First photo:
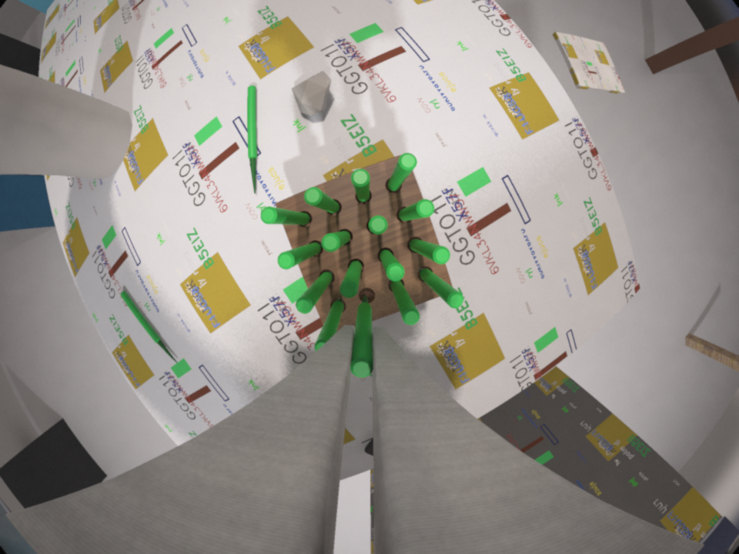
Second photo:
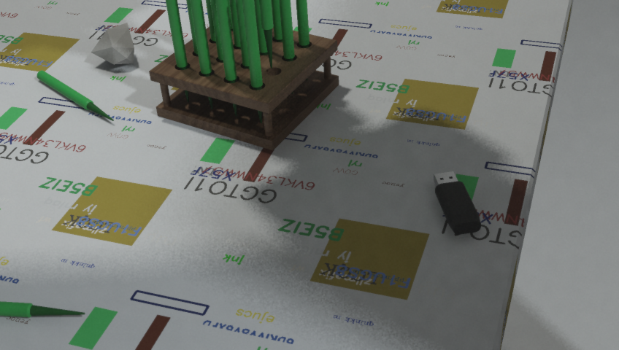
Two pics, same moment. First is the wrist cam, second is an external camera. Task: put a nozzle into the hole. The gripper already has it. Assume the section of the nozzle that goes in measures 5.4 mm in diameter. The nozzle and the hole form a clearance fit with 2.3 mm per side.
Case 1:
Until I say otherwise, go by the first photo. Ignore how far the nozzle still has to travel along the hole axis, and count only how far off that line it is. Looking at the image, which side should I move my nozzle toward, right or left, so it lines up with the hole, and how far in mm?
Right, 1 mm
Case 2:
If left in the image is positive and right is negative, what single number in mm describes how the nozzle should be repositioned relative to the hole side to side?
-1 mm
